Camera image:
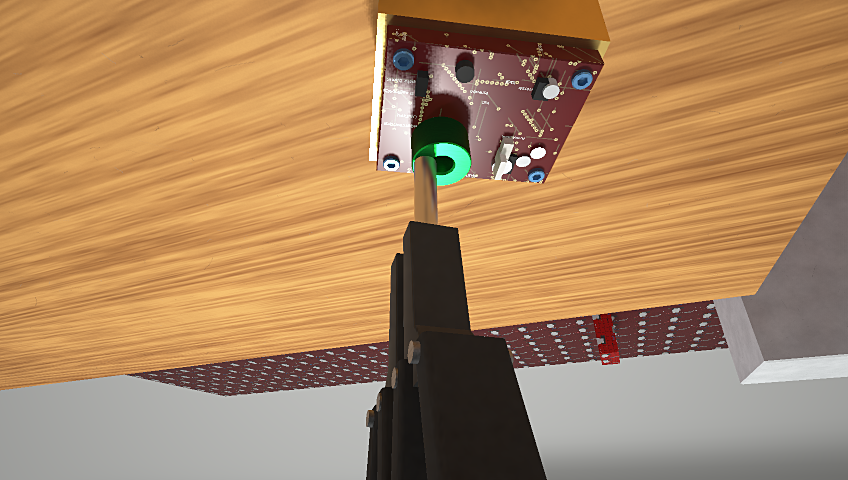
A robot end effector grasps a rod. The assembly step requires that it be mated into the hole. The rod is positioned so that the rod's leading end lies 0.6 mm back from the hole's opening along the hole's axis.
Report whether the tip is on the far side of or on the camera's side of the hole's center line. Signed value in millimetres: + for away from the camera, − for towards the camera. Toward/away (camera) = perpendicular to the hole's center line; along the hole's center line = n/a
-2.2

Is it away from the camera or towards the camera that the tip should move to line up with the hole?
away

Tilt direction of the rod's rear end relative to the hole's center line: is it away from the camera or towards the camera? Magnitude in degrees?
away, 5.9°

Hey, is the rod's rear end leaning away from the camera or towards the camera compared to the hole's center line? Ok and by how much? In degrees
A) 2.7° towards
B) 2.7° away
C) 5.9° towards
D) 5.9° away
D
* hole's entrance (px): [441, 165]
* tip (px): [425, 163]
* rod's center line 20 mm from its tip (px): [426, 211]
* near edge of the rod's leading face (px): [424, 155]
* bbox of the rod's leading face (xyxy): [414, 155, 436, 170]
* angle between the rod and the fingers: 6.1°
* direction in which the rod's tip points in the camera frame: [-0.01, -0.86, 0.51]
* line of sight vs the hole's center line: 44.3°
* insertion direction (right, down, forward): [-0.03, -0.80, 0.60]
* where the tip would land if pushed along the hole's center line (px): [425, 162]
